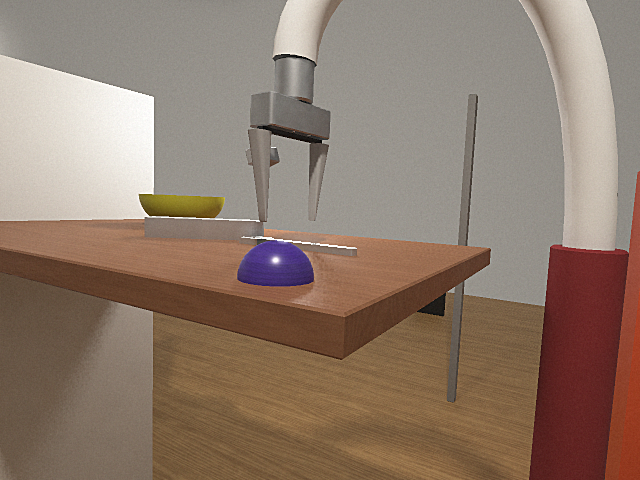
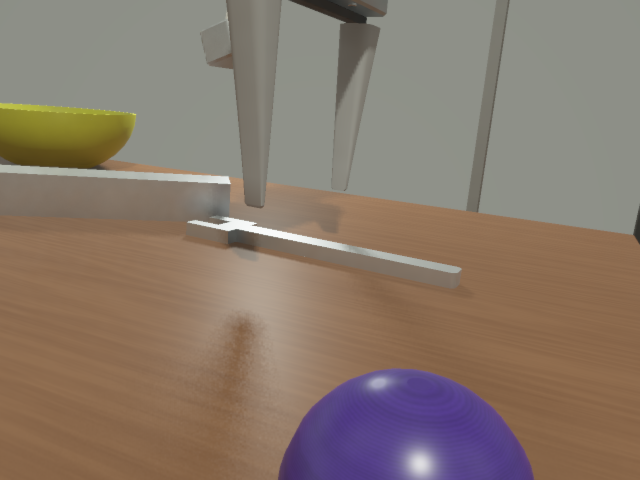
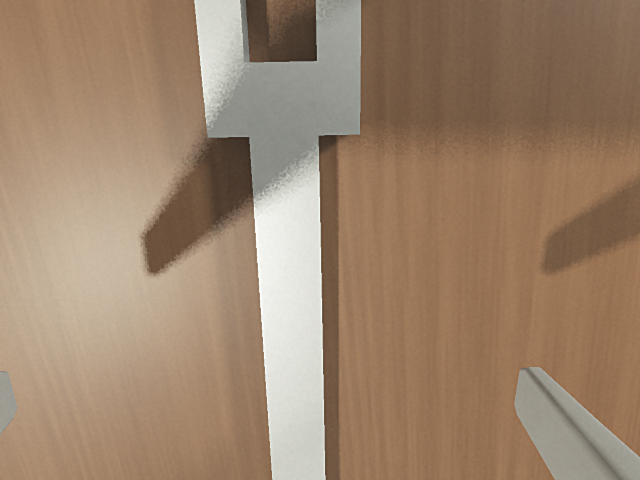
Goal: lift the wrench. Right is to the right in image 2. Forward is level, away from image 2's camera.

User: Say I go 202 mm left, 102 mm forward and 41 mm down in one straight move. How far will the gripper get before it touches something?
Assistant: About 92 mm
